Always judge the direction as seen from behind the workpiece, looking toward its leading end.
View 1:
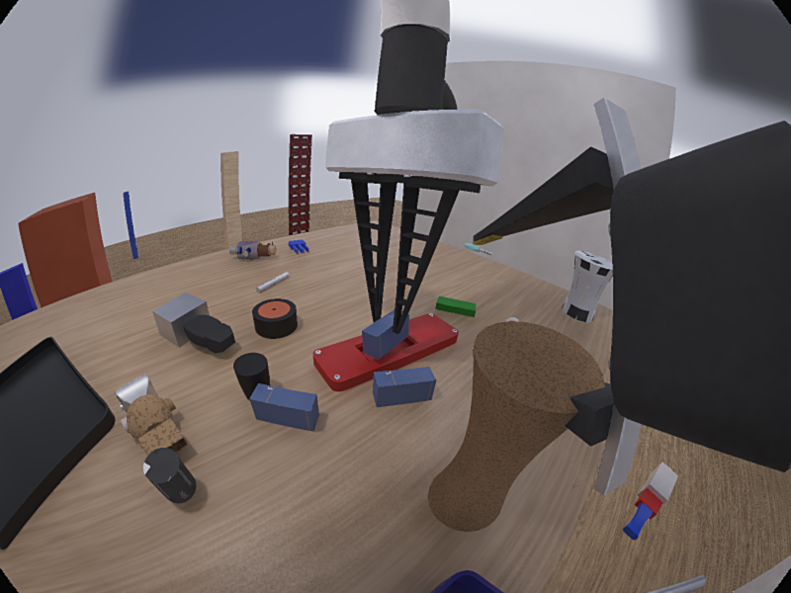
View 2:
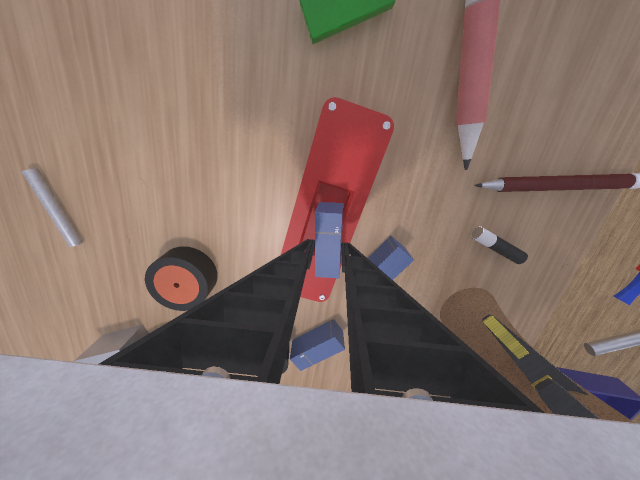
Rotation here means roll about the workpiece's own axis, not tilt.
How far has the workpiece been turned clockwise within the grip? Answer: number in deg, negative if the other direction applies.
-4
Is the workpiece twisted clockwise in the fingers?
no
